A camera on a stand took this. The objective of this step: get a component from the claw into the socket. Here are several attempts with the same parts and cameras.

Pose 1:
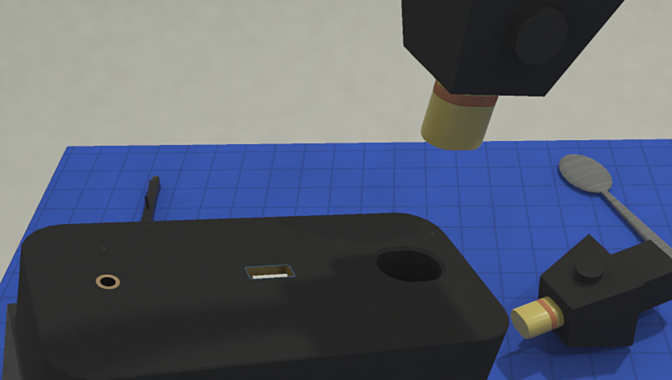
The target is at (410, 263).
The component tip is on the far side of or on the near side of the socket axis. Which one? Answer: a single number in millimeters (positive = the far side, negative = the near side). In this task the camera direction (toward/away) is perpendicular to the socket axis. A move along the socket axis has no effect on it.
0.0
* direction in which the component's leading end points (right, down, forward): [-0.22, 0.84, 0.50]

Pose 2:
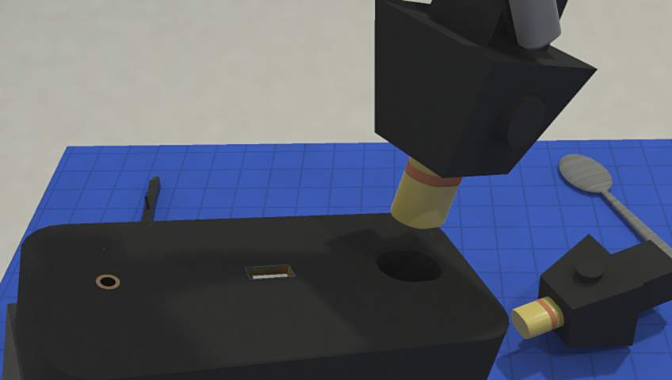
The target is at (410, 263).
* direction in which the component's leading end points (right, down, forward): [-0.30, 0.88, 0.37]

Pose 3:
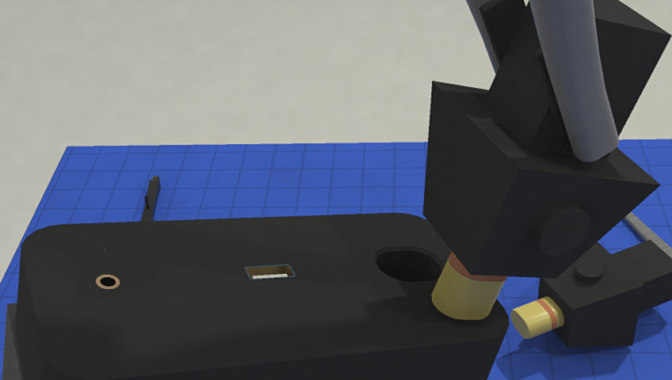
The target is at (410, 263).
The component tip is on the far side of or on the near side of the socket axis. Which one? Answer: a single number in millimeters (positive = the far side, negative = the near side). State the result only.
-13.4
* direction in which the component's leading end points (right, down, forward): [-0.32, 0.84, 0.44]

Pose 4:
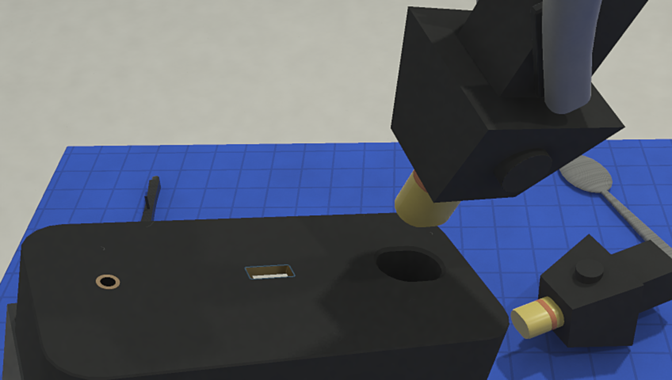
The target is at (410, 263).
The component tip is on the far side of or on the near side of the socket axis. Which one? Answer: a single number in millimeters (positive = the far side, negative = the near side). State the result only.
3.9
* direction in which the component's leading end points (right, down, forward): [-0.37, 0.66, 0.65]

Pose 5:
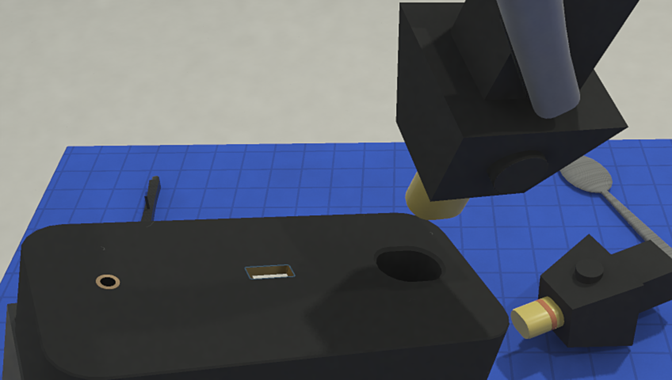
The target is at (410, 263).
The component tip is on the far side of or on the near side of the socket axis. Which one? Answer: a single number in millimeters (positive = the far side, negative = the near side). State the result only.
2.3
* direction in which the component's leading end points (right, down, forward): [-0.26, 0.60, 0.75]

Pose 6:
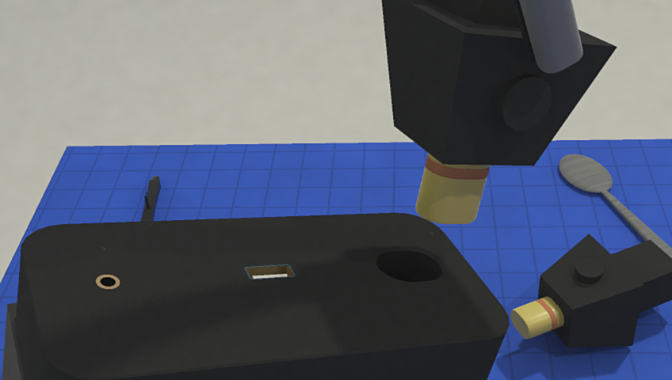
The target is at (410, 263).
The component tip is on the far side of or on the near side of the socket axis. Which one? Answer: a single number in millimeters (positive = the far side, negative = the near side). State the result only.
-4.9
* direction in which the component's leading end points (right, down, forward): [-0.19, 0.91, 0.36]

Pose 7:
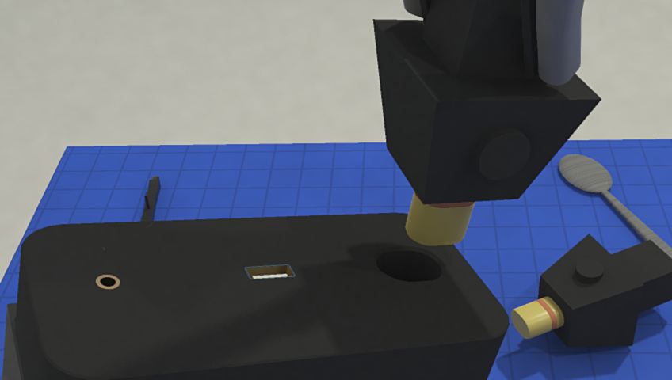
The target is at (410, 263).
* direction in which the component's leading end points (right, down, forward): [-0.17, 0.82, 0.55]

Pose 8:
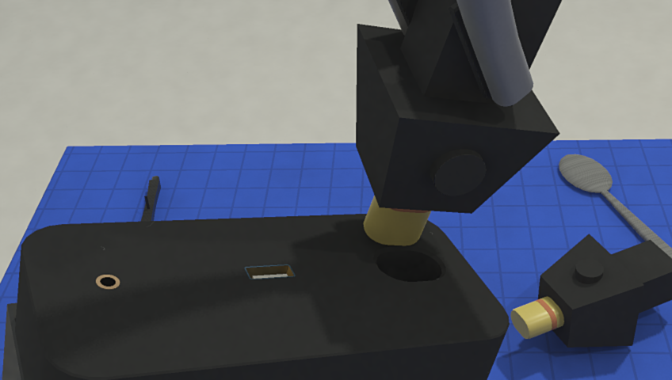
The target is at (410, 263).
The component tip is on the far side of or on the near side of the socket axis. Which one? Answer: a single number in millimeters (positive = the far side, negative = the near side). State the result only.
8.2
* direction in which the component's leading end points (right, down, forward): [-0.27, 0.76, 0.59]
